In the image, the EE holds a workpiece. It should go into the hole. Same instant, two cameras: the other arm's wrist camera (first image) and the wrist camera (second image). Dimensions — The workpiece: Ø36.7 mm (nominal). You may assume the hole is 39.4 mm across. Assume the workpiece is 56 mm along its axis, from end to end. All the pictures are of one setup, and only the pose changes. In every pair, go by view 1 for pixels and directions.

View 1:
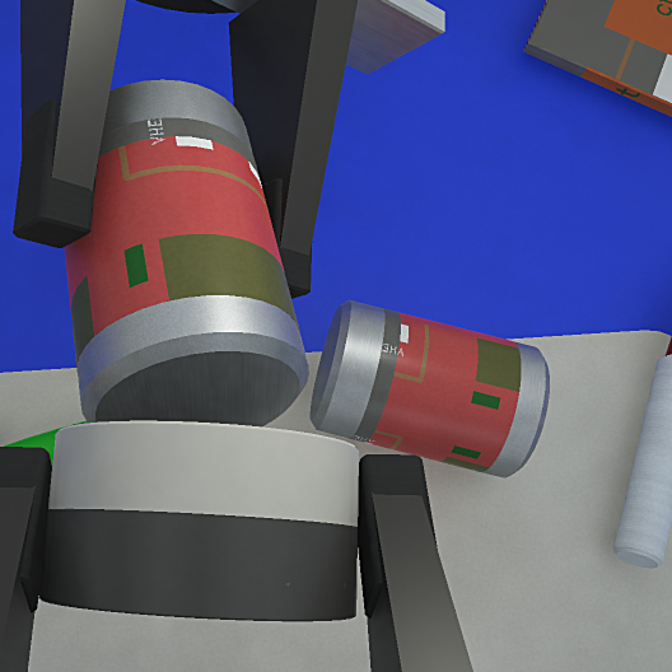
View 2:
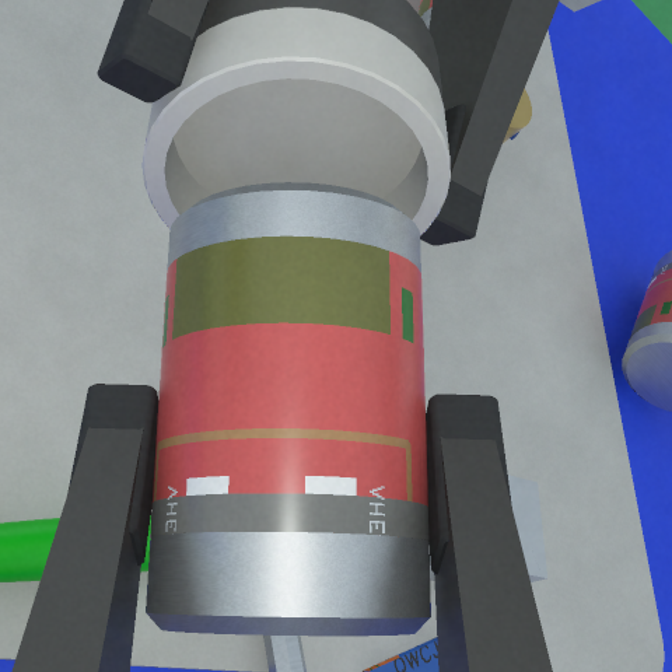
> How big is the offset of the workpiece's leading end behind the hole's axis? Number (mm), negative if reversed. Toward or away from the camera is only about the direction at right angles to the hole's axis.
+2
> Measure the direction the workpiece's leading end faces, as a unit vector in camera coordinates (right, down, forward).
[0.18, 0.84, -0.52]
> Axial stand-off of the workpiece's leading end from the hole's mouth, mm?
6 mm

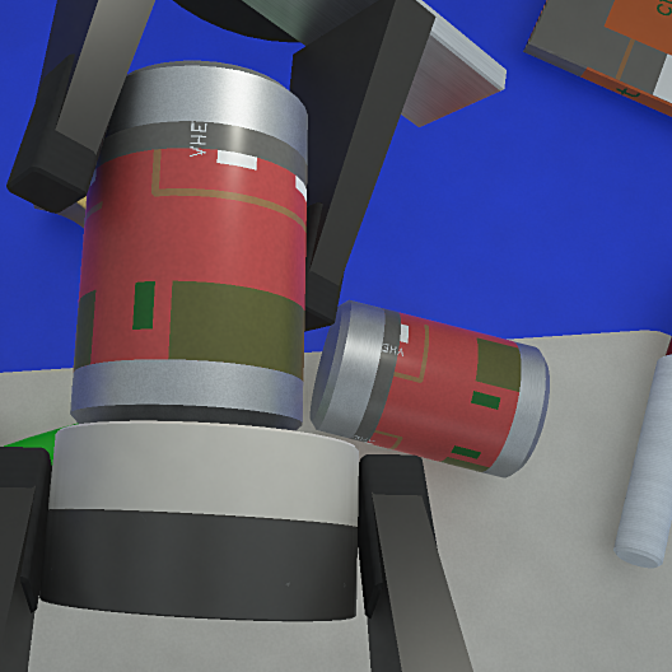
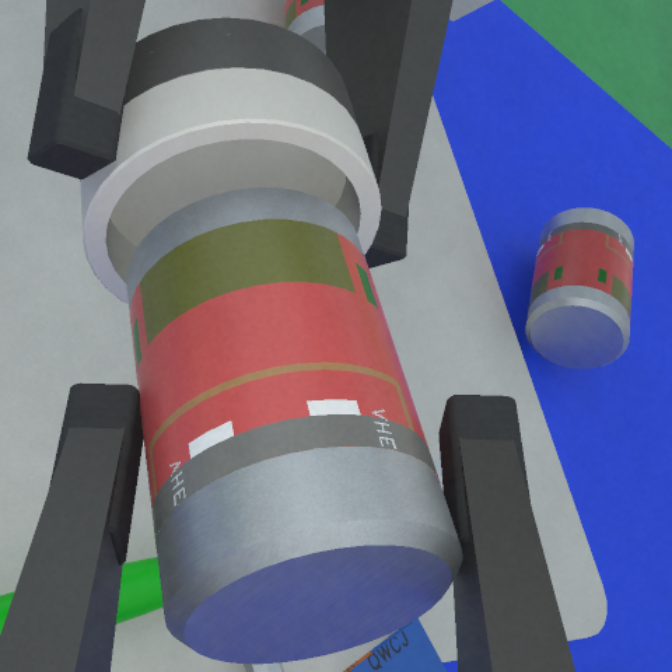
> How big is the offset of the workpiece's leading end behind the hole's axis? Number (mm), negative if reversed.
+4
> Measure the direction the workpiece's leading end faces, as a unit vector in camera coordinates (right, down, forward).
[-0.04, 0.97, -0.23]
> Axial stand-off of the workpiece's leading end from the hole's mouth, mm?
2 mm

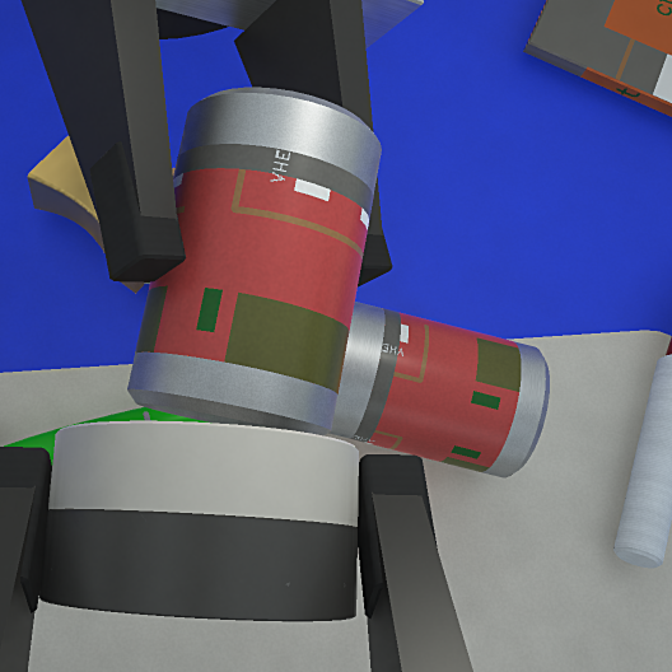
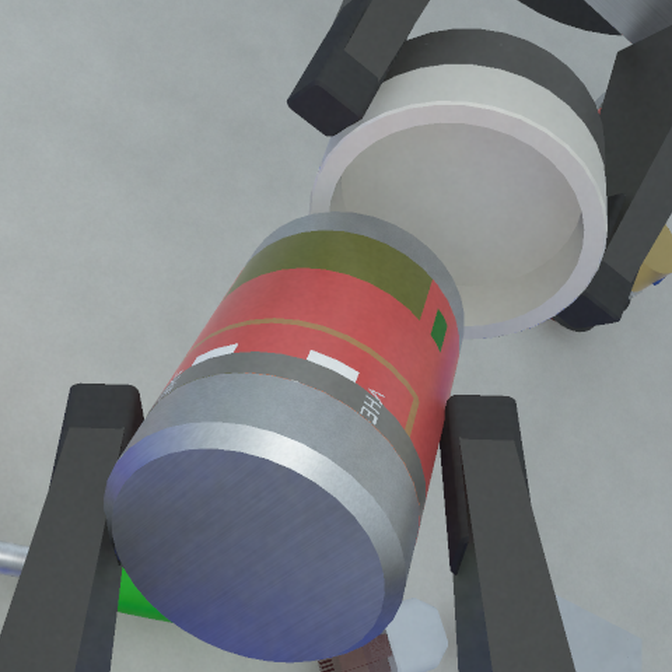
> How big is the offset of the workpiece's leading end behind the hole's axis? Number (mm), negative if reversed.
+19
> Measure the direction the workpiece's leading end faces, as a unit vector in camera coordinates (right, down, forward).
[-0.20, 0.97, -0.15]
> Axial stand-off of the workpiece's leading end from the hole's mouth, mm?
6 mm

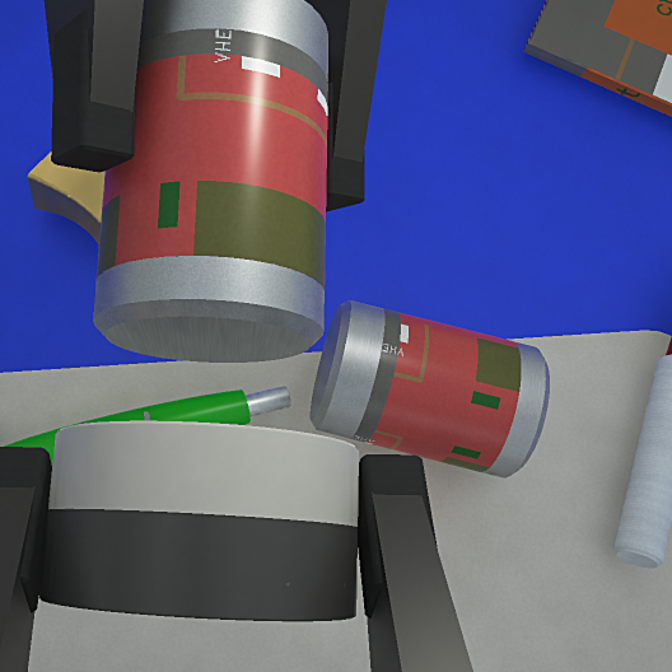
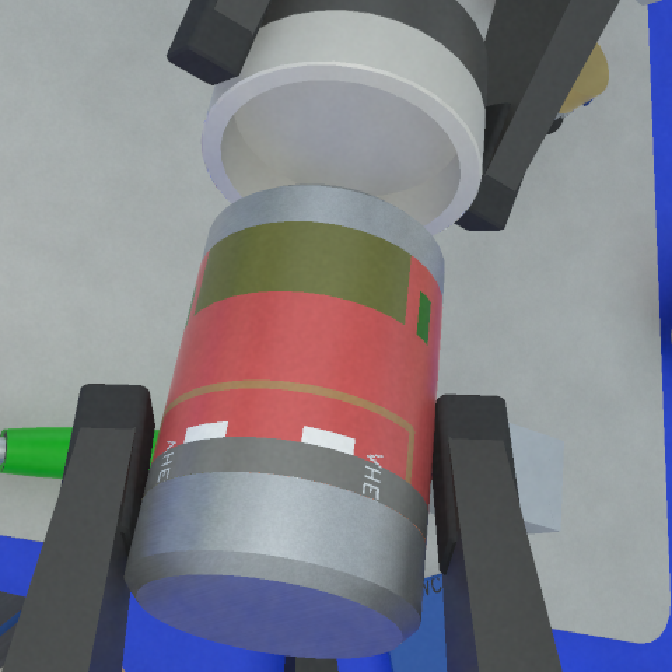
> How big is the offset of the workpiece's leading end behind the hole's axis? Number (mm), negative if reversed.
+1
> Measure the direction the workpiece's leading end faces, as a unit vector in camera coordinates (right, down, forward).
[-0.04, 0.97, -0.24]
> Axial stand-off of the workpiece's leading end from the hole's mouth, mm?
16 mm
